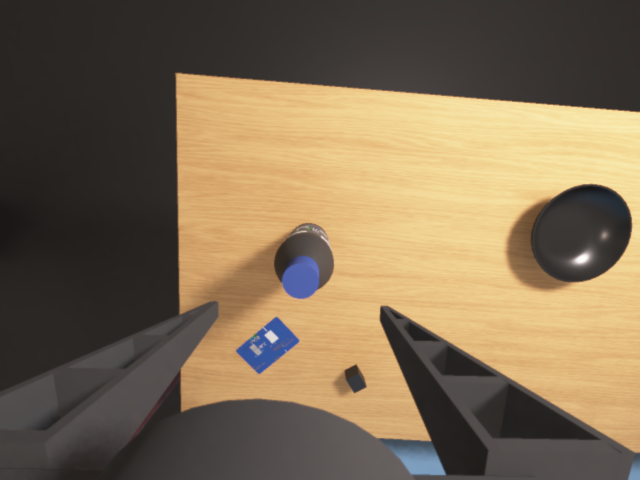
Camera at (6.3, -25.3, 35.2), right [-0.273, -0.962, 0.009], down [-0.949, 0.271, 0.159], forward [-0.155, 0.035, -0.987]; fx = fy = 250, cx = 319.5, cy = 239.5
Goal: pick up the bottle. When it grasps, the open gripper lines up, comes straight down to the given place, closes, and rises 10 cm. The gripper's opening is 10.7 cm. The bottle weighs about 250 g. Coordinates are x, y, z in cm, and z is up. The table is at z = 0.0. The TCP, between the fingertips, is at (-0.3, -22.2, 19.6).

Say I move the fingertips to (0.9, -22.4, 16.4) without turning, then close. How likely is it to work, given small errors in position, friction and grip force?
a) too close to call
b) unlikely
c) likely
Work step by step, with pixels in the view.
Open fingertips: (232, 276) and (369, 280)
Their height above the table: 16.4 cm
Way in: clear.
The fingers overlap it by 0.6 cm from their tips.
Width at the pads: 2.7 cm
Once gripped, the pads press on it head-on.
Weight: about 250 g
Center of mass: (306, 253), 0.0 cm horizontally from the middle of where it's gripped
The pads can hold that.
Answer: c
